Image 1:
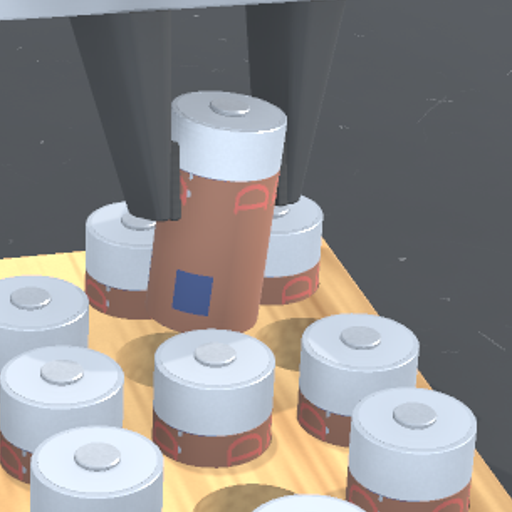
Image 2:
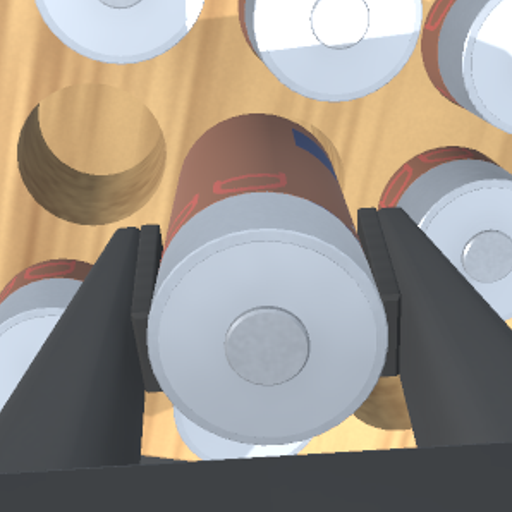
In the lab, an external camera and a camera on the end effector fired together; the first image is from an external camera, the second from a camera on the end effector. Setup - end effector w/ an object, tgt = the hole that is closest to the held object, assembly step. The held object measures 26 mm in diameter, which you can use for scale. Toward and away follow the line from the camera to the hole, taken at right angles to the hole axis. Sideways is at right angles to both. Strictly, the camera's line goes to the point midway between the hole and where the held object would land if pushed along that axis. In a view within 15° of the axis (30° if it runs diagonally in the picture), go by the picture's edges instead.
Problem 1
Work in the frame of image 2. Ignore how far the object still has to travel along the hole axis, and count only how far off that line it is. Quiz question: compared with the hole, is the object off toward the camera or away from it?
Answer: Toward it

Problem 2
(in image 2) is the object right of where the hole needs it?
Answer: no

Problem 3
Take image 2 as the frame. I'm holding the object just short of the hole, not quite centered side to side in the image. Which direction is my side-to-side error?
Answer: Leftward.

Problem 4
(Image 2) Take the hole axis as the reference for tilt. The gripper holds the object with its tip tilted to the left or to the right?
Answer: The tip is tilted to the right.

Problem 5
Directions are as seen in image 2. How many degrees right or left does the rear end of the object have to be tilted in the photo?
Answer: 6° right.
